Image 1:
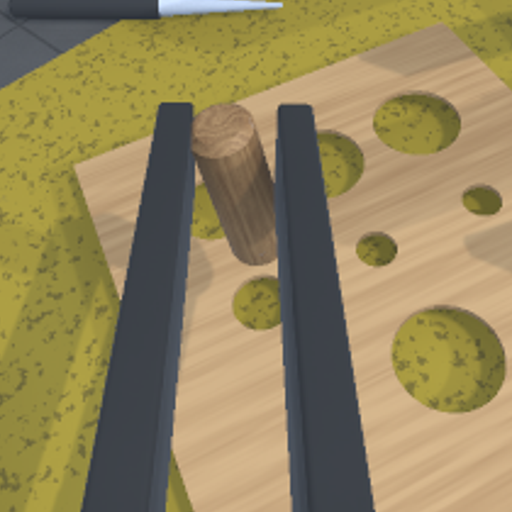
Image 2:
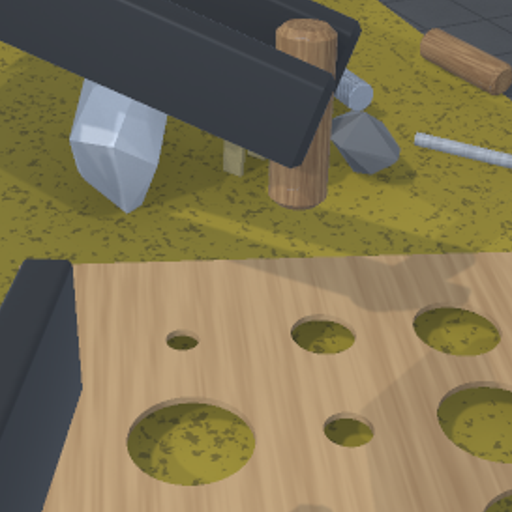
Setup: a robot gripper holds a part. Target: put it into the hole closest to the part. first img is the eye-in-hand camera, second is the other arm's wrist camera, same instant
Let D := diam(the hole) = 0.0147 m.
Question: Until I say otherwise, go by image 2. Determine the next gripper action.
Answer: Swing the part's upper end 6 degrees nearer to the camera, pivoting on its leading end. Move the part 8.3 mm to the right and 1.5 mm further from the camera. Then slide it straight in.
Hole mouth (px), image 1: (262, 301)
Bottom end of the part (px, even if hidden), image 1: (261, 243)
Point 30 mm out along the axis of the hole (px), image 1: (248, 226)
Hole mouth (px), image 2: (323, 333)
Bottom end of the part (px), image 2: (297, 201)
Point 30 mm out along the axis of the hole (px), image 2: (334, 220)
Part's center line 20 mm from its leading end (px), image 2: (302, 112)
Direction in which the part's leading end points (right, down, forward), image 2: [-0.07, 0.92, 0.37]
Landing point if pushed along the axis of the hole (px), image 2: (286, 334)
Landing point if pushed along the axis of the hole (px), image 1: (276, 331)
